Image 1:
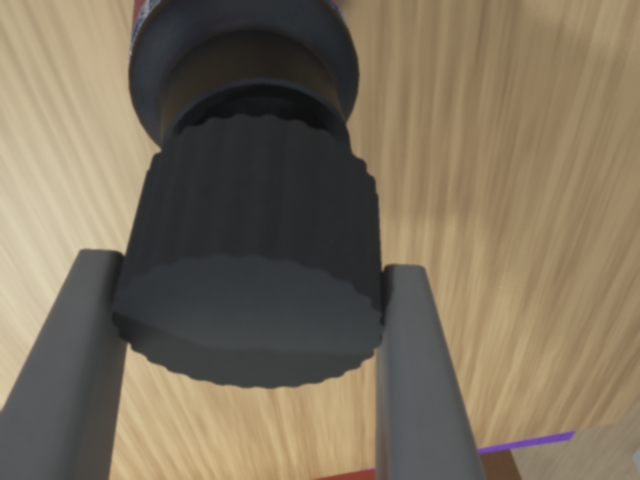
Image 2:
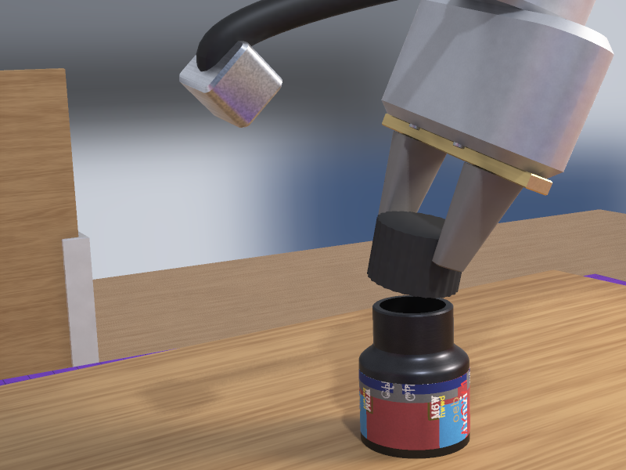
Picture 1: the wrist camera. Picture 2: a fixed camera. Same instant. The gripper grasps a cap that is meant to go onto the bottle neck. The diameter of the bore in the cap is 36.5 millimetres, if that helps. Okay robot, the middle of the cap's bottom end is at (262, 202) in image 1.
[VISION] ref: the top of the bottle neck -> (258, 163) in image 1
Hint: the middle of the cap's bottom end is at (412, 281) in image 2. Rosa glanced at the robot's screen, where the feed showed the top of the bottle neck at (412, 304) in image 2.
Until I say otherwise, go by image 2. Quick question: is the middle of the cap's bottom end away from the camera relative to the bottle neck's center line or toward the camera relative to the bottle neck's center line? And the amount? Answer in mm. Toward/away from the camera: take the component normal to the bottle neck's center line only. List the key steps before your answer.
Image 2: leading end at (412, 281), bottle neck at (412, 304)
Image 1: leading end at (262, 202), bottle neck at (258, 163)
Let g be the gap along the axis, d the offset away from image 2's camera, and s the offset to the right in image 2
s ≈ 0.1 mm
In image 2 it looks 10.4 mm out along the axis: 0.97 g + 0.26 d = 10.4
In image 1 it looks -0.2 mm across the axis (right is positive): 0.79 d - 0.61 s = -0.2
Solving: g = 10.8 mm, d = -0.2 mm
Answer: Toward, 0.2 mm
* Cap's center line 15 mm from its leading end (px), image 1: (255, 272)
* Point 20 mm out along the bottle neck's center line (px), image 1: (269, 239)
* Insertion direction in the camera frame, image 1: [-0.16, -0.71, 0.68]
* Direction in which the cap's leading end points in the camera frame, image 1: [0.02, -0.80, 0.61]
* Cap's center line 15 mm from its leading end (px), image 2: (418, 249)
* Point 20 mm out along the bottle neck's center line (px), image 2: (411, 260)
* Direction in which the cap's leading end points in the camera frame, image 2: [-0.15, 0.95, 0.27]
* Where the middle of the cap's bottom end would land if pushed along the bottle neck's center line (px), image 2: (412, 304)
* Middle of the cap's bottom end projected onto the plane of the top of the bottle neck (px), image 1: (257, 163)
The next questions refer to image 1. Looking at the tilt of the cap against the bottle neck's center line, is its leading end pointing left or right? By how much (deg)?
Right, 11°
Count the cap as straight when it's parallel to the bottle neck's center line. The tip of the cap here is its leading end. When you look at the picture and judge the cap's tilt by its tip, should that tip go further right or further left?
The tip should go further left.
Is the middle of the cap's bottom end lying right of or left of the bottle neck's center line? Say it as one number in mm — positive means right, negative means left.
-0.2
